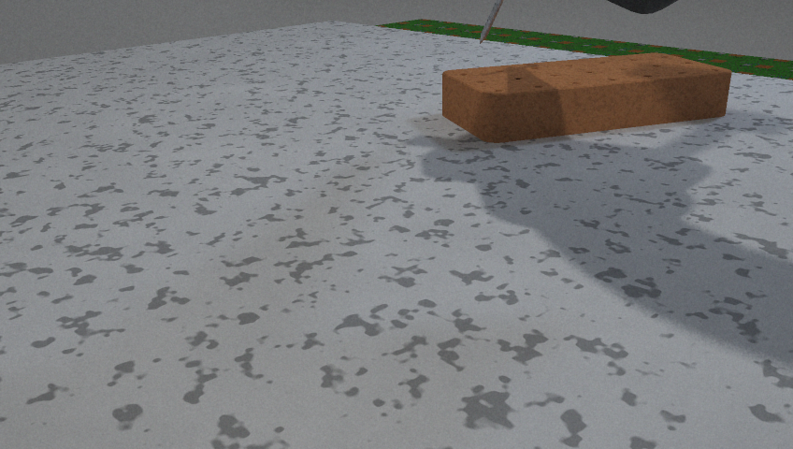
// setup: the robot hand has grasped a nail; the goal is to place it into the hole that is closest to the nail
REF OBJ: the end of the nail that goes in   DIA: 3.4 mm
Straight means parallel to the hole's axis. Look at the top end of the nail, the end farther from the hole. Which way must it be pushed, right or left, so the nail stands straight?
Left
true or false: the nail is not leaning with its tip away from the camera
false
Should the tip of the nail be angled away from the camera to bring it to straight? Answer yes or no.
no
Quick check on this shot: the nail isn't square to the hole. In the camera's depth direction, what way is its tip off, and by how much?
Away from the camera, 13°
